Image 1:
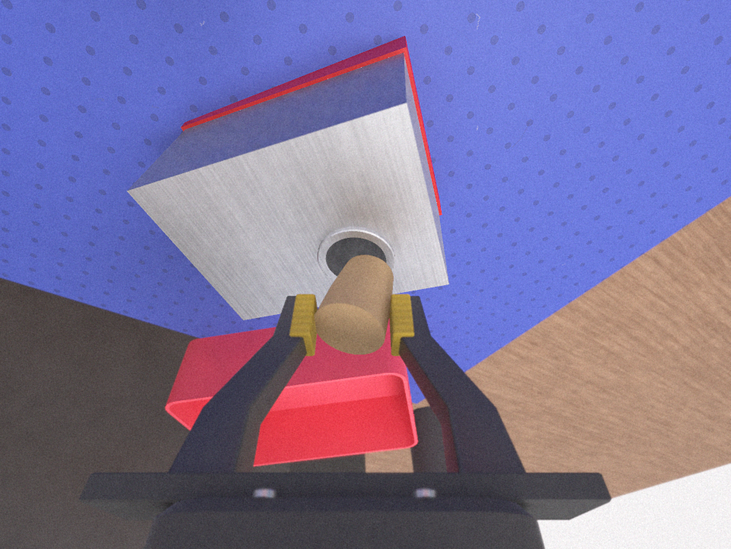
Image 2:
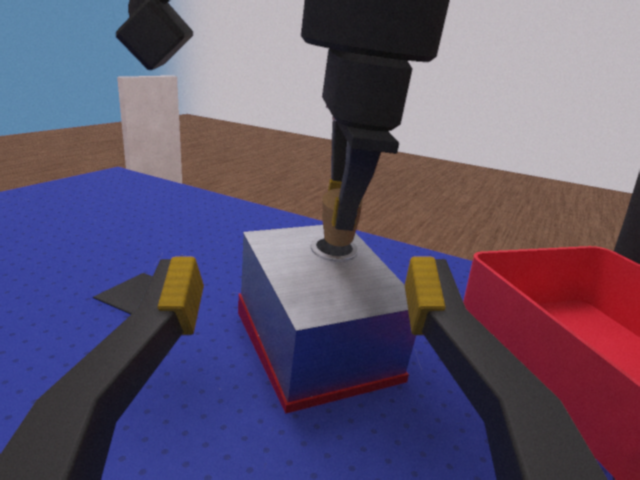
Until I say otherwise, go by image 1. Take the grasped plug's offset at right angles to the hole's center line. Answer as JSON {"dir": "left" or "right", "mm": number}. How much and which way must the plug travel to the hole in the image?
{"dir": "left", "mm": 5.7}
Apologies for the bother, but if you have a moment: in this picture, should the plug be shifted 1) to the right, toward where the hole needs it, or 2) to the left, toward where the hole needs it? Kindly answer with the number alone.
2
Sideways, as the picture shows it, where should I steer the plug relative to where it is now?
Further left
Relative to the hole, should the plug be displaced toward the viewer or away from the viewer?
Toward the viewer
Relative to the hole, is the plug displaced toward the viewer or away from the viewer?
Away from the viewer
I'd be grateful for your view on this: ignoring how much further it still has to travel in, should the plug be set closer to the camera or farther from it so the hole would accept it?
closer
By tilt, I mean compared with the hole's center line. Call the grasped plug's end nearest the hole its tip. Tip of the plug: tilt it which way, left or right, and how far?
11° to the left
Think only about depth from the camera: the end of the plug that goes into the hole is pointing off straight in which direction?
Away from the camera
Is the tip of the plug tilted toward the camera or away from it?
away
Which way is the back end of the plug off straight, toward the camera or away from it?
Toward the camera, by 4°.
